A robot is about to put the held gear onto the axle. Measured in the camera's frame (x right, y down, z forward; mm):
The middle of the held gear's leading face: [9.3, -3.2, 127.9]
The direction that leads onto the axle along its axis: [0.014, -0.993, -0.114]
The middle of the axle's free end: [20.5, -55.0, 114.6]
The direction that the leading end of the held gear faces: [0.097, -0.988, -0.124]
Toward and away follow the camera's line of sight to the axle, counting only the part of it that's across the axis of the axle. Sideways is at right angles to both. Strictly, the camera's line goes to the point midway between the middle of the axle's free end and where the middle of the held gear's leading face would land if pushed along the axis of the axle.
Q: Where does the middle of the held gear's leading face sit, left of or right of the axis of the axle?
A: left
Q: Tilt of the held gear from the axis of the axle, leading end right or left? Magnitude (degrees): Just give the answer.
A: right, 5°
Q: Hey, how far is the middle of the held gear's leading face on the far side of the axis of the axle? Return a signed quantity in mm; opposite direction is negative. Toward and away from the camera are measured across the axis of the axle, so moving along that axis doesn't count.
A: +6
